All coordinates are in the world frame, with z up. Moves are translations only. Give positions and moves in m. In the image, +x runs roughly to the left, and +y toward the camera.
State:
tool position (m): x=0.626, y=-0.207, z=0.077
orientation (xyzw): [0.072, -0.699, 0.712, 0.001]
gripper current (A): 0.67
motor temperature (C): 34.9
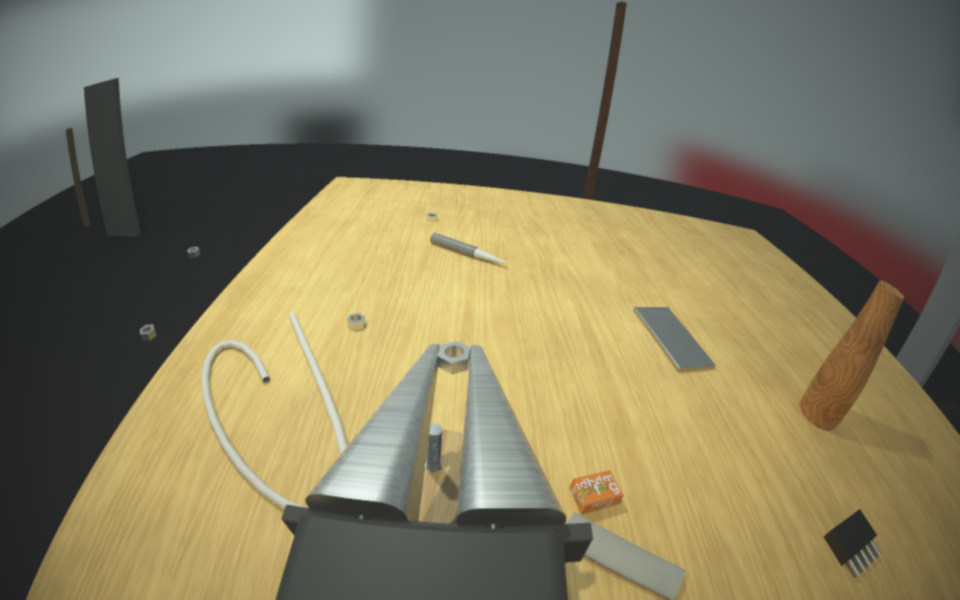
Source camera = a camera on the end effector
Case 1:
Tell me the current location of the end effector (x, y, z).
x=0.626, y=-0.207, z=0.077

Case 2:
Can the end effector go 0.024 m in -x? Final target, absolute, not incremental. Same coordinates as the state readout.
x=0.602, y=-0.207, z=0.077

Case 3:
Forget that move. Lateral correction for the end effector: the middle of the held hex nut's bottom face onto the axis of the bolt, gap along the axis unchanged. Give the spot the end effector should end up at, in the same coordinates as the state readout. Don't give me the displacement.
x=0.632, y=-0.199, z=0.077

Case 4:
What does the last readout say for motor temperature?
34.9 C
